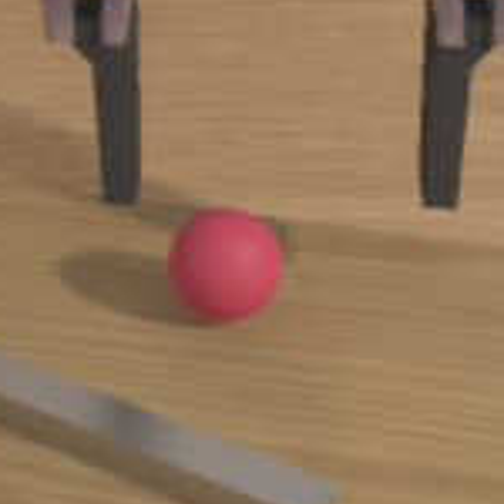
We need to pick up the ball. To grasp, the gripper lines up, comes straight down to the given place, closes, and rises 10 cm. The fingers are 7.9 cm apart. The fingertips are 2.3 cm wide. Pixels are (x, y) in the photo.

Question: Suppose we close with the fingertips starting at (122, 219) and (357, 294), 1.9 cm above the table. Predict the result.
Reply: It's held firmly, and lifts cleanly.
